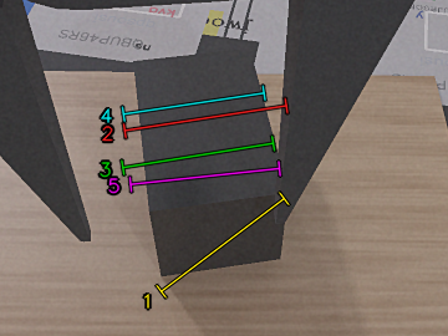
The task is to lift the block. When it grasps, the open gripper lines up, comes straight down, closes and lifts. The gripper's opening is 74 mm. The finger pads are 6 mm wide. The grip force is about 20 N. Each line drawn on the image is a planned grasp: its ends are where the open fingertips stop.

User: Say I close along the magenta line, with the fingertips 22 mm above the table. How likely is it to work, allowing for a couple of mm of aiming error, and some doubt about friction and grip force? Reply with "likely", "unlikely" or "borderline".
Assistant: likely
